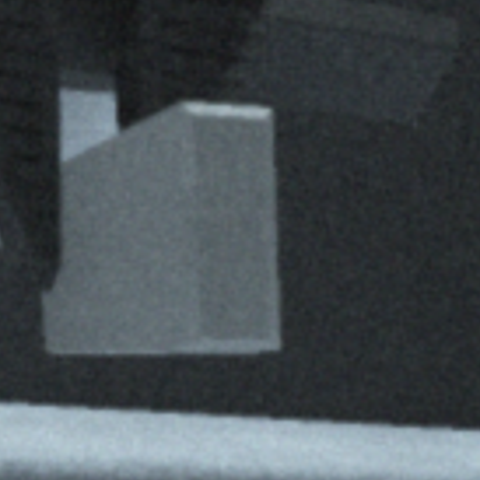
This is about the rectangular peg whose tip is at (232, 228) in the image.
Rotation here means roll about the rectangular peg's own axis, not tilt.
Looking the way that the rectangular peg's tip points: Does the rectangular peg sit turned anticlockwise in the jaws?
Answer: No
